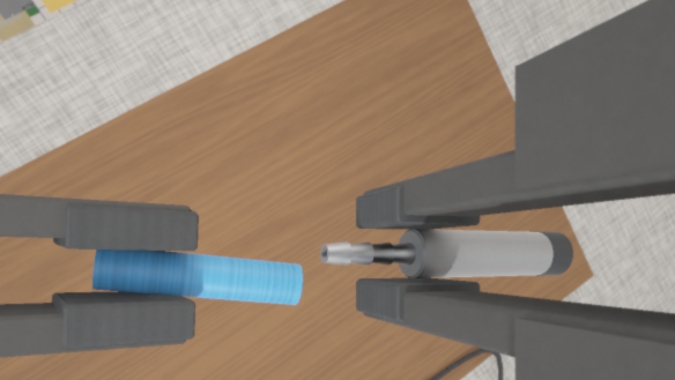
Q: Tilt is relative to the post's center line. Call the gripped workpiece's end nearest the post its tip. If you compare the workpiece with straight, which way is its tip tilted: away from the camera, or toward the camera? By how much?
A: Toward the camera, 9 degrees
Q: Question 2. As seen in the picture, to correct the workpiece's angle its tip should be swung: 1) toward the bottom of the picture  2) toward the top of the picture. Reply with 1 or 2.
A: 2
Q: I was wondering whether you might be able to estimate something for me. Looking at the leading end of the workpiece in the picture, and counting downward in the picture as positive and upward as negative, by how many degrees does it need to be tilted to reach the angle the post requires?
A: -6°
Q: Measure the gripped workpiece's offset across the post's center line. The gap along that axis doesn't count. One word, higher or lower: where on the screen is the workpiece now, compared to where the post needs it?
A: lower
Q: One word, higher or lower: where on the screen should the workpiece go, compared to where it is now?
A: higher
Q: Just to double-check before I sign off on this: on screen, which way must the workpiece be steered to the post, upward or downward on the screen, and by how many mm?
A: Upward, 7.4 mm
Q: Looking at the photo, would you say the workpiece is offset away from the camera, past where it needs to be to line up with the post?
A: Yes
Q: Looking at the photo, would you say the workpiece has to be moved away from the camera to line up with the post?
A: No
